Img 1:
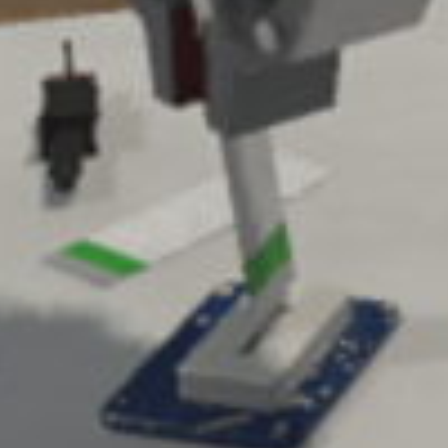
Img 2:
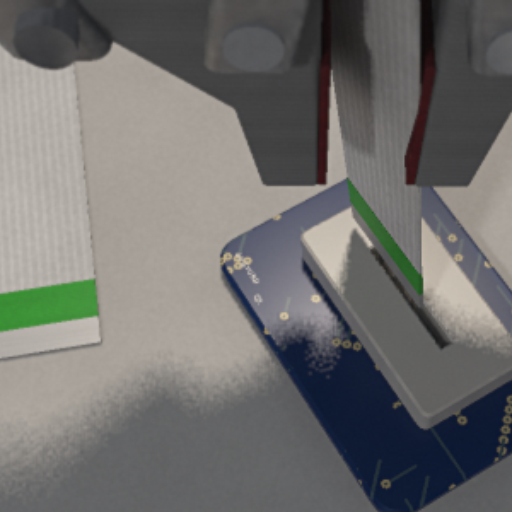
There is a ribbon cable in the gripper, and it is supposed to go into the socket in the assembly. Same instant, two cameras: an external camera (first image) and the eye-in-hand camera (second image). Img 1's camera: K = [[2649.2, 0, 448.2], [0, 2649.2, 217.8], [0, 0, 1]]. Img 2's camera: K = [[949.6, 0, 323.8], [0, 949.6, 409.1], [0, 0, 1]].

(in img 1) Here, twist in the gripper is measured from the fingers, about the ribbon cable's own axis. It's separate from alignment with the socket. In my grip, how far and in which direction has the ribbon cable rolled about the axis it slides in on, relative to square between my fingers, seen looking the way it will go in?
32° counterclockwise
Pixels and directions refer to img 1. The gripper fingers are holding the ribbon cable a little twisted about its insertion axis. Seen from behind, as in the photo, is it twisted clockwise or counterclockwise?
Counterclockwise
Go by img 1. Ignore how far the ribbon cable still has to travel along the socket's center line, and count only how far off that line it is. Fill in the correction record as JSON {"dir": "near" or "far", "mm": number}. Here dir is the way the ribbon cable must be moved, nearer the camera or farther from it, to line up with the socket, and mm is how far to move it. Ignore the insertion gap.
{"dir": "near", "mm": 4.7}
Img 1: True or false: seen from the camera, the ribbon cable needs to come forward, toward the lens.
True
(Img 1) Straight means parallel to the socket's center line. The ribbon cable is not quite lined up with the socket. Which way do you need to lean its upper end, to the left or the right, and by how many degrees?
To the right, 5°
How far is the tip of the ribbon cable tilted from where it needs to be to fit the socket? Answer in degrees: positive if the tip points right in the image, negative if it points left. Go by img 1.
+5°
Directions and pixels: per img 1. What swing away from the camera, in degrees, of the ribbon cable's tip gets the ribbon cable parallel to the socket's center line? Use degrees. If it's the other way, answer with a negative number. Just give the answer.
2
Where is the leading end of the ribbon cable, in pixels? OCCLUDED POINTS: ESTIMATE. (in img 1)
(274, 301)
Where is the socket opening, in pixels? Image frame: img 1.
(266, 327)
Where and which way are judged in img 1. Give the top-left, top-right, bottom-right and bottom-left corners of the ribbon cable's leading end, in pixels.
(292, 278), (295, 278), (255, 324), (252, 323)
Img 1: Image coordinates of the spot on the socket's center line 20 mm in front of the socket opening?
(257, 207)
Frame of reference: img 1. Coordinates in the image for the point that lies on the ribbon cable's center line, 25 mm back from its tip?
(247, 150)
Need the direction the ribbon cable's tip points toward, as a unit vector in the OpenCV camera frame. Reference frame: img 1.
[0.13, 0.91, 0.39]
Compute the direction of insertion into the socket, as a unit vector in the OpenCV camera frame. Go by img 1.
[0.04, 0.90, 0.43]
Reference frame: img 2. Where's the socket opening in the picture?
(410, 294)
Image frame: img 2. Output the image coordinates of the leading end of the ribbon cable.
(387, 260)
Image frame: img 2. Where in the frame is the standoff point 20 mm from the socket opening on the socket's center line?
(422, 211)
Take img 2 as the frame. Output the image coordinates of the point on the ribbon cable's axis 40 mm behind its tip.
(370, 65)
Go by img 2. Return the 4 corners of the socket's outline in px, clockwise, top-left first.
(370, 248), (380, 242), (452, 341), (441, 347)
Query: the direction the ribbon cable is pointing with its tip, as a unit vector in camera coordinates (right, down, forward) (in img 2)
[0.10, 0.29, 0.95]
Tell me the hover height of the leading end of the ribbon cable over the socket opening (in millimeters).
2.0 mm
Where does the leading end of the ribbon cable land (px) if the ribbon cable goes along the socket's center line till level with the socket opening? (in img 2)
(386, 268)
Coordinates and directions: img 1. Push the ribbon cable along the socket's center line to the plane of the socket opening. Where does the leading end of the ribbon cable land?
(275, 312)
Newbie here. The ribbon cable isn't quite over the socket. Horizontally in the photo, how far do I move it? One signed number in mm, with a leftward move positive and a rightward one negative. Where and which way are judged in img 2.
-3.5 mm
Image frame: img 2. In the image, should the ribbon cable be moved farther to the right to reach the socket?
Yes
